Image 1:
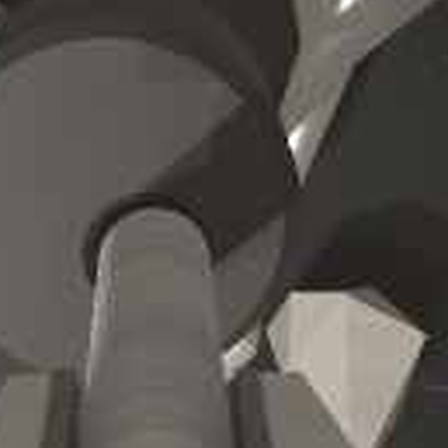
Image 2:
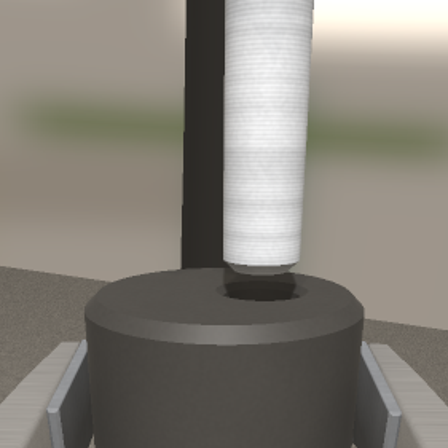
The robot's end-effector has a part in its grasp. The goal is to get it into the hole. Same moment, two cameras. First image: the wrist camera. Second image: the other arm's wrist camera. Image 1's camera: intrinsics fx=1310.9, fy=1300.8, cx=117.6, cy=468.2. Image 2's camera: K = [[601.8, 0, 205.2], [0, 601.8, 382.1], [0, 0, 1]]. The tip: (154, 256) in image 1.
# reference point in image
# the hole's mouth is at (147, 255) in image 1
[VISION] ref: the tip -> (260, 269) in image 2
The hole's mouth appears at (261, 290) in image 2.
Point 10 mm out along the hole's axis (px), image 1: (146, 281)
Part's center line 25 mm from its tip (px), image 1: (155, 329)
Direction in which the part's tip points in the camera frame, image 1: [0.02, -0.47, 0.88]
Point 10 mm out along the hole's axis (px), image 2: (263, 233)
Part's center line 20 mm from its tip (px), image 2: (264, 151)
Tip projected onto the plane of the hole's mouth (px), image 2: (260, 288)
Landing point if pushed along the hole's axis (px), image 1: (154, 248)
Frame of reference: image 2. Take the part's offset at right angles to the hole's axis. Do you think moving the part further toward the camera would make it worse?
No
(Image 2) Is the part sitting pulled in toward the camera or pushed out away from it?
Pushed out away from the camera, 1 mm.
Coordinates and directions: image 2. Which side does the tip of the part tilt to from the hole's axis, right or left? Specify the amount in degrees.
0°
